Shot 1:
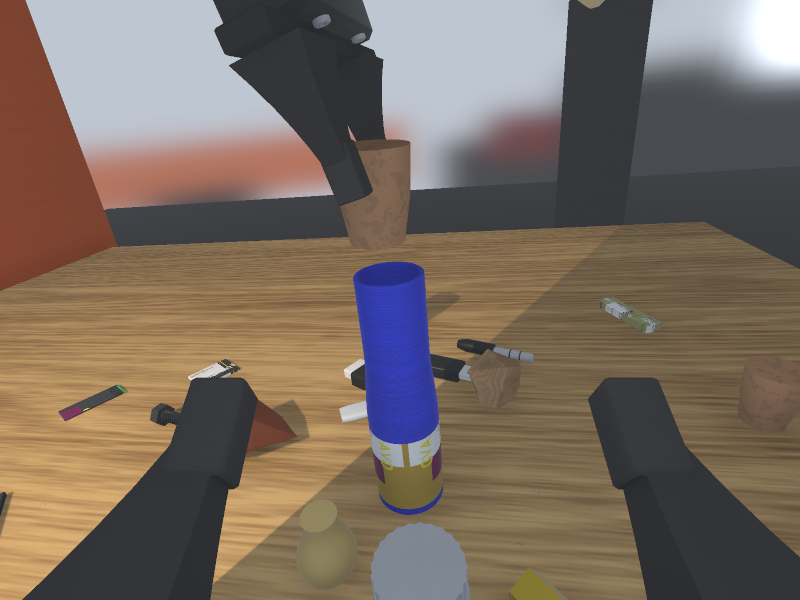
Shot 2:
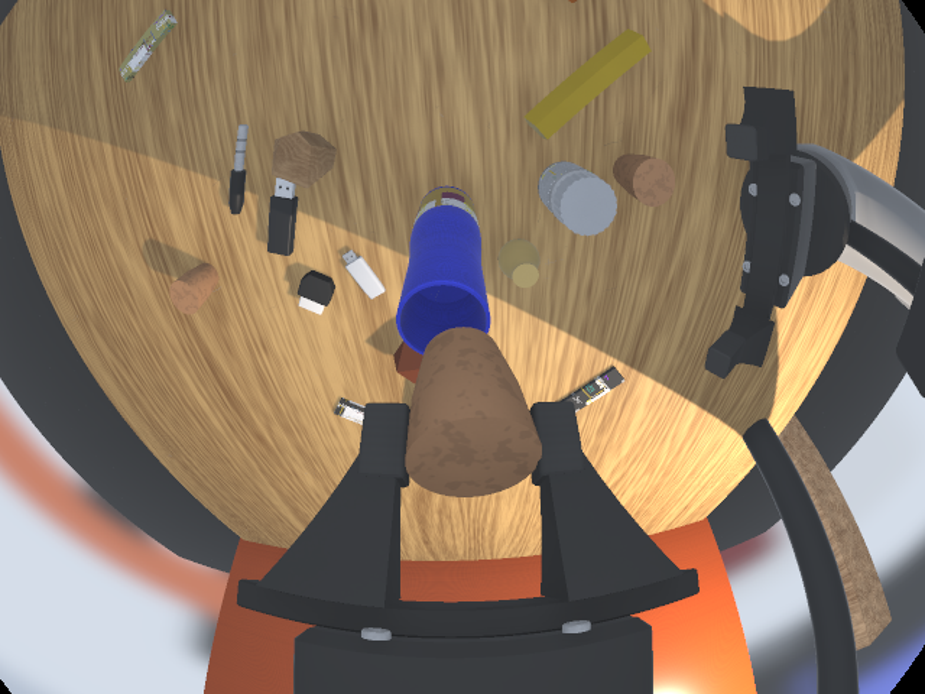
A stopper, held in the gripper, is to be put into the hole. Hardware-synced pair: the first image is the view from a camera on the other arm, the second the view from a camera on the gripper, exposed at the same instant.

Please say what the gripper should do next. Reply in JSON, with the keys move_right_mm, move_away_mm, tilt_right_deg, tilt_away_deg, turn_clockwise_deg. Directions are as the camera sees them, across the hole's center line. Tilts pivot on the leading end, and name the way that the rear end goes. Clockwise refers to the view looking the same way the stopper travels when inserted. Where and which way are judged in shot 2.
{"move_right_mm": -5.2, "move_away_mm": -1.4, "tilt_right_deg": -3, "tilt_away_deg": 3, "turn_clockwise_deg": 0}
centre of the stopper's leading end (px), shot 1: (377, 240)
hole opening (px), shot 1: (388, 273)
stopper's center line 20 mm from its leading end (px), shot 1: (373, 187)
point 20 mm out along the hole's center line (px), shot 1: (383, 224)
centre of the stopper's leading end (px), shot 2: (461, 359)
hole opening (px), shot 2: (443, 323)
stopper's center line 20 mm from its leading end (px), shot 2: (468, 412)
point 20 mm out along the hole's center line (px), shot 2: (441, 366)
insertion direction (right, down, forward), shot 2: [0.00, -0.60, 0.80]
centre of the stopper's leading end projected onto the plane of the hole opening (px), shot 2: (460, 327)
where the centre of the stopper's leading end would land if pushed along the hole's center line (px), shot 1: (382, 277)
